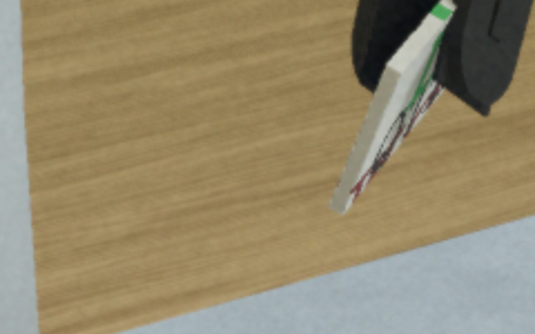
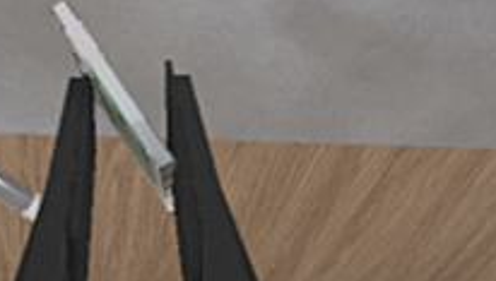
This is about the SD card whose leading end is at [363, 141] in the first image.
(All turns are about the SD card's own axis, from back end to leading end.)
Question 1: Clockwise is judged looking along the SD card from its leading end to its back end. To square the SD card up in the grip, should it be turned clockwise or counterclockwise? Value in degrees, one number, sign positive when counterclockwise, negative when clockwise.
32

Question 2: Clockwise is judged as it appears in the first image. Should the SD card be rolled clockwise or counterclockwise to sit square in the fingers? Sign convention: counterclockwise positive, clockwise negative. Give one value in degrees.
32

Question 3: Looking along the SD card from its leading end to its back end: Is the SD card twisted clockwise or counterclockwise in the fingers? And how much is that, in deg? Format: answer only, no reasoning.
32° clockwise
